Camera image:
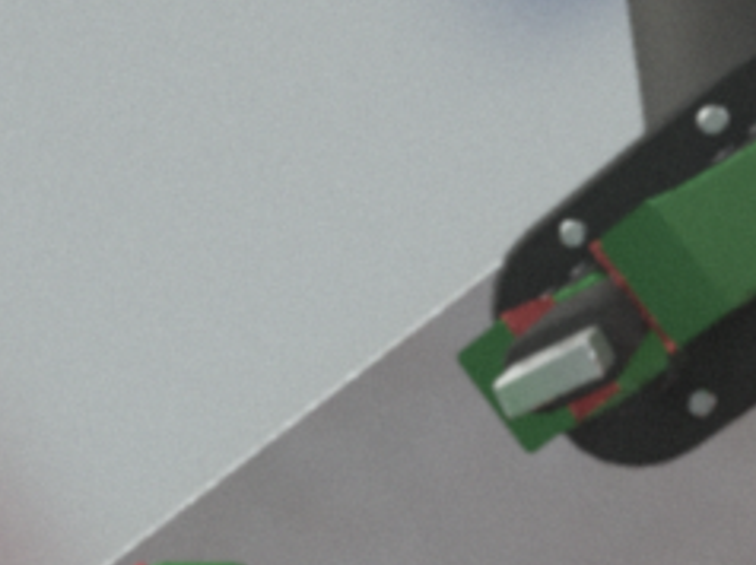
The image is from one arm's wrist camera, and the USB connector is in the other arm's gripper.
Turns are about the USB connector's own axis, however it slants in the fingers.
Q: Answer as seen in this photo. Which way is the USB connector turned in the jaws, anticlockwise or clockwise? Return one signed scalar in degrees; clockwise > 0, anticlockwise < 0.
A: 11

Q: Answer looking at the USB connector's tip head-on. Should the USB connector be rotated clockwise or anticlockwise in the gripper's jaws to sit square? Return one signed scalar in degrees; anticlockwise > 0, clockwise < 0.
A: 11
